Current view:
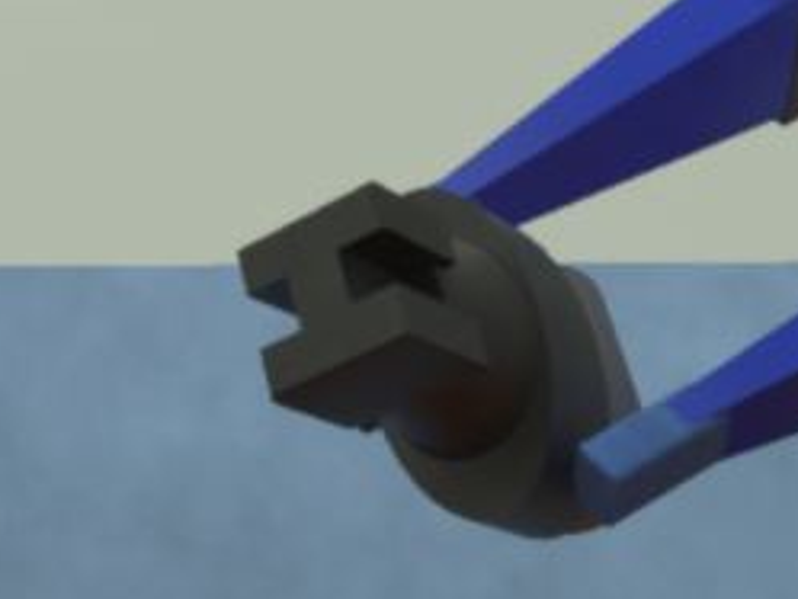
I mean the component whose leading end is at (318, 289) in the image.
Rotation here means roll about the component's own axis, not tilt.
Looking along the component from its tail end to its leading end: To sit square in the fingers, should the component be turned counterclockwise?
no
